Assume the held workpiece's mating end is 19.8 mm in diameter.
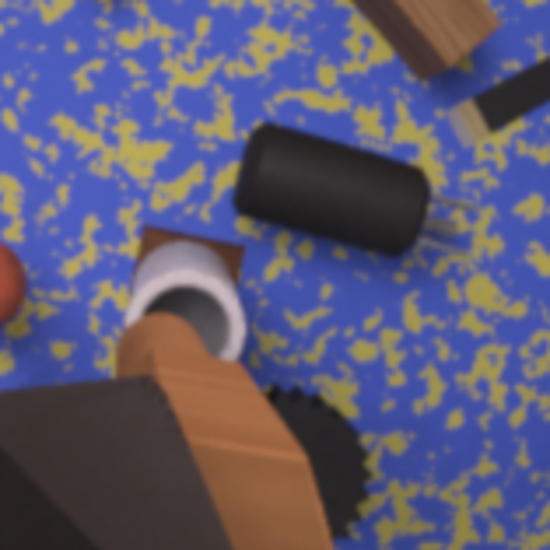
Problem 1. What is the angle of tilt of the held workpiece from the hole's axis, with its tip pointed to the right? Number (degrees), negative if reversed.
-4
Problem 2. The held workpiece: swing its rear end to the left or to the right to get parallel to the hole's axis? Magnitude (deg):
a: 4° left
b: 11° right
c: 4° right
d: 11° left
a
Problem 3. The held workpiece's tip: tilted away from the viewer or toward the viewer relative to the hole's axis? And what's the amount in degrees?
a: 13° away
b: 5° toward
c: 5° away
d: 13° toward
c
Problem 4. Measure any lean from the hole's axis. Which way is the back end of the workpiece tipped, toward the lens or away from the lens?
Toward the lens
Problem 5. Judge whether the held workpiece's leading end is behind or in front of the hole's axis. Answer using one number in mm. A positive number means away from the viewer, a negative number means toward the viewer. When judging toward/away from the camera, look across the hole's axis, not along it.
3.9
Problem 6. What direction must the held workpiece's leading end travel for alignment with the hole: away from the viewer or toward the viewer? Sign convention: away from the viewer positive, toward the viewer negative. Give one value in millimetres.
-3.9
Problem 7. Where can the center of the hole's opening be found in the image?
[184, 331]
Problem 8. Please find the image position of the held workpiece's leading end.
[159, 355]
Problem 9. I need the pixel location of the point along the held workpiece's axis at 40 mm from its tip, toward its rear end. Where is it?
[171, 399]
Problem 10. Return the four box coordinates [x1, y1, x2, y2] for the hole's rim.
[139, 287, 229, 374]
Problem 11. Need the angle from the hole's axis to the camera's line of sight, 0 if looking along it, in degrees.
14°
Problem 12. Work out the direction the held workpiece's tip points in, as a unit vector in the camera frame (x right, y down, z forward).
[-0.06, -0.25, 0.97]
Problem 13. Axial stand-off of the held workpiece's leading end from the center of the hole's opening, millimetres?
Can't tell exactly from nearly end-on: about 0 to 20 mm. A look from the side would settle it.
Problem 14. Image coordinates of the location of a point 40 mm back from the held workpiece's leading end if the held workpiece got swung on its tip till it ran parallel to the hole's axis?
[154, 416]
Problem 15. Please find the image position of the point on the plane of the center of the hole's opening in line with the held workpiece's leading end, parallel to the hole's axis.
[159, 346]
